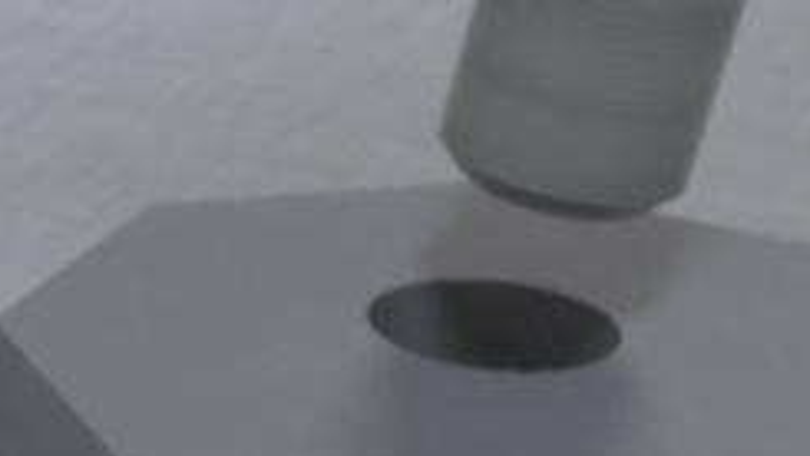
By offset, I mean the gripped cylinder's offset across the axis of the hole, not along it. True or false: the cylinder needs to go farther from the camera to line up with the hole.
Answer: False

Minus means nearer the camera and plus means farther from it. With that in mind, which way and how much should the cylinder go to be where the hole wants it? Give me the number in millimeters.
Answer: -2 mm

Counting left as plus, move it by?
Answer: 2 mm

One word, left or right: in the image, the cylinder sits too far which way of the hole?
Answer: right

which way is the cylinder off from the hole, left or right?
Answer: right

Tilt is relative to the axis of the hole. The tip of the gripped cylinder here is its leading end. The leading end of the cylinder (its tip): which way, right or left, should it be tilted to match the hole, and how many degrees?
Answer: Right, 7°

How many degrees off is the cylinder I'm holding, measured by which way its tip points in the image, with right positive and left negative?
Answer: -7°

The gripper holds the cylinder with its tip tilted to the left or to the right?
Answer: The tip is tilted to the left.
